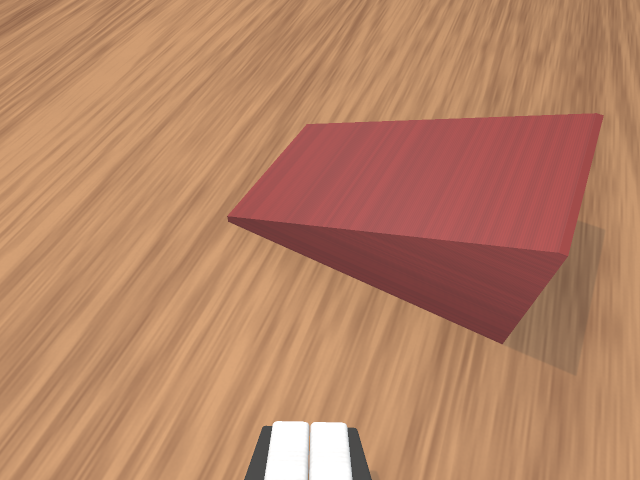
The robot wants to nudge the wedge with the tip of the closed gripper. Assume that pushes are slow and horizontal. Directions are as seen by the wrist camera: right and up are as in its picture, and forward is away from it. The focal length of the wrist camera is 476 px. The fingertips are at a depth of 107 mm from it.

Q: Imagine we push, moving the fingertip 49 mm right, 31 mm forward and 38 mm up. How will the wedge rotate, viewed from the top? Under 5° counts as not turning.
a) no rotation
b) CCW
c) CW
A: b

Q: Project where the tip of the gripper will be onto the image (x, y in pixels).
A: (480, 279)

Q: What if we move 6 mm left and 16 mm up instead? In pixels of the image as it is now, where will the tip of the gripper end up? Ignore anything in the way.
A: (284, 387)

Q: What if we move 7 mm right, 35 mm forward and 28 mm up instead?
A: (335, 310)

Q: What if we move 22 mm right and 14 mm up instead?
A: (406, 396)

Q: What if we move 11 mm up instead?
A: (309, 409)
